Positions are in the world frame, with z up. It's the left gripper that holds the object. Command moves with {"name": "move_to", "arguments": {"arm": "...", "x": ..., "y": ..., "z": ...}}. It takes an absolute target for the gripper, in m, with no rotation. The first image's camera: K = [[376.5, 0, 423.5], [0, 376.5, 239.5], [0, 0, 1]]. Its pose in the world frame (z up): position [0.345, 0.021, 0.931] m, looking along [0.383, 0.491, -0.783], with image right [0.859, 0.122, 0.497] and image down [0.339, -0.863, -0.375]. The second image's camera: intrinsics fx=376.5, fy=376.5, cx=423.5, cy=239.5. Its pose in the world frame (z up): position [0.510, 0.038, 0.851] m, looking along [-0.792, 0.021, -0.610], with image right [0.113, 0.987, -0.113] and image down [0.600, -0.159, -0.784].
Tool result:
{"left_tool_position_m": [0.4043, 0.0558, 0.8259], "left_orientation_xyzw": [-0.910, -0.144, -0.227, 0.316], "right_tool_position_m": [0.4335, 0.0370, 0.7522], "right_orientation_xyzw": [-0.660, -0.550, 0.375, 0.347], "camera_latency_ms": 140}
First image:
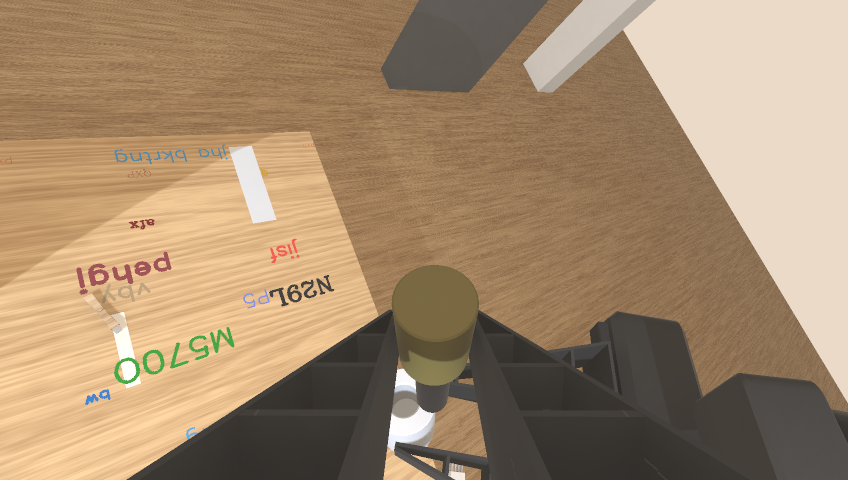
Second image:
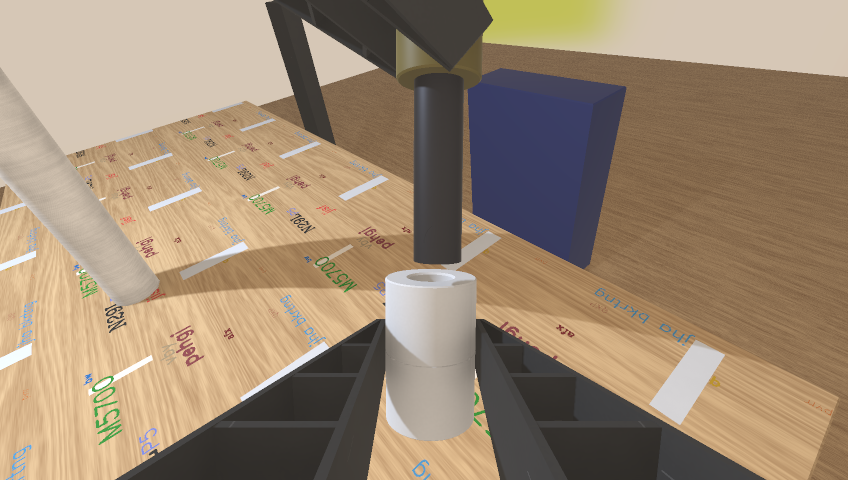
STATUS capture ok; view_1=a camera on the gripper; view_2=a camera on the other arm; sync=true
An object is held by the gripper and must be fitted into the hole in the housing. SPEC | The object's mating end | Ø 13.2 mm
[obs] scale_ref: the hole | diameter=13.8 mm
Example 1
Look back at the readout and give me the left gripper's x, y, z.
[0.4043, 0.0558, 0.8259]
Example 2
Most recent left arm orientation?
[-0.910, -0.144, -0.227, 0.316]
